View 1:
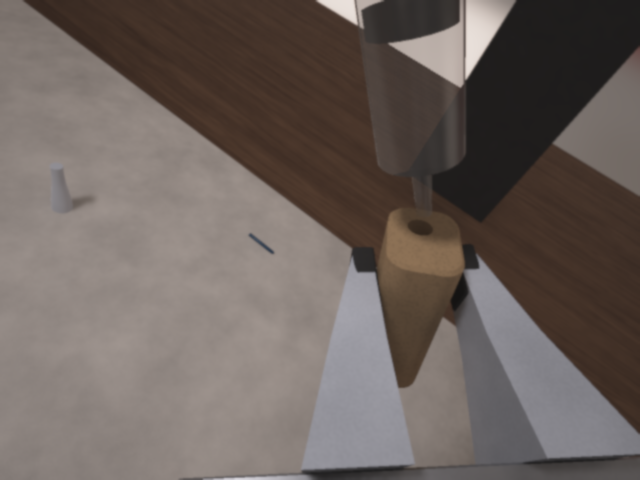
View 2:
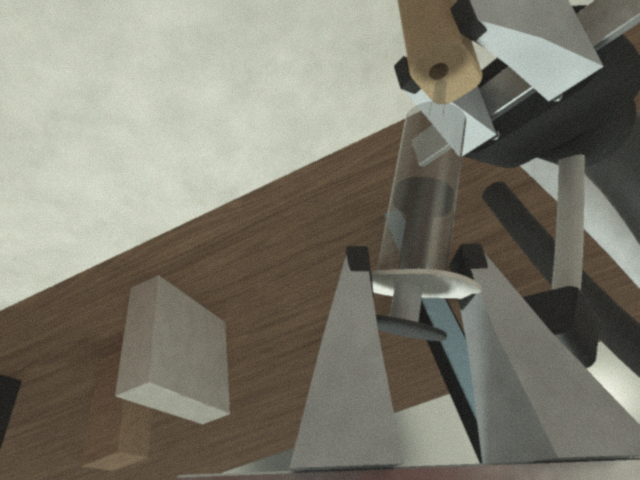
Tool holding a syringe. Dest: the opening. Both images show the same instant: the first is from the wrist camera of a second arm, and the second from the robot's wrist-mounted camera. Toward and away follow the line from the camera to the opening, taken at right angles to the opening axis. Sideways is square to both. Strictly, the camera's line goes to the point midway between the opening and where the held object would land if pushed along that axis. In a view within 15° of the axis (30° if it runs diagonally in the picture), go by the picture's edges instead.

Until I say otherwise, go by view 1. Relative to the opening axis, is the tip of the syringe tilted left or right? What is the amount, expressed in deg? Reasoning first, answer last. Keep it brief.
Tip at [424, 213]
50 mm back along its center line: [411, 34]
If it were straight, that would be at [478, 32]
The difference has a component of 64.6 px left
At about 4.52 px/mm, that's 64.6 / 4.52 = 14.3 mm
Its tail end leans asin(14.3 / 50) = 17° that way, so its tip points right
Answer: Right, 17°
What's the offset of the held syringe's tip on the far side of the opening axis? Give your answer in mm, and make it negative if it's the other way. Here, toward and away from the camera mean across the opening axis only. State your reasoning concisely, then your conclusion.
View 1: tip at [424, 213], opening at [420, 227]
View 2: tip at [441, 82], opening at [438, 71]
Let g be the gap along the axis, d the offset away from view 1's camera, and s the offset to the right in view 1
s ≈ -0.1 mm
In view 1 it looks 4.5 mm out along the axis: 0.81 g + 0.59 d = 4.5
In view 2 it looks 4.6 mm out along the axis: 0.63 g - 0.77 d - 0.1 s = 4.6
Solving: g = 6.2 mm, d = -0.9 mm
Answer: -0.9
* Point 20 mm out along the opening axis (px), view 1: [436, 173]
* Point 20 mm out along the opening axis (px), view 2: [446, 104]
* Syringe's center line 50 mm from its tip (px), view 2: [424, 188]
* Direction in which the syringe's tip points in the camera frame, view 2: [0.23, -0.92, 0.32]
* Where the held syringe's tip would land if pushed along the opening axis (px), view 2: [439, 73]
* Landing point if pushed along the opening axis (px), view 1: [419, 228]
